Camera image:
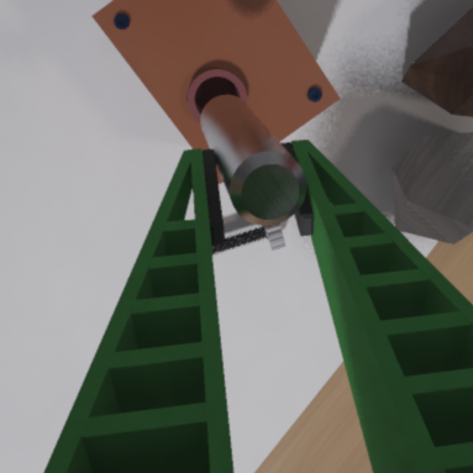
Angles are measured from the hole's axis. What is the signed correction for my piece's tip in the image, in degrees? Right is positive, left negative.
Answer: 2.8°
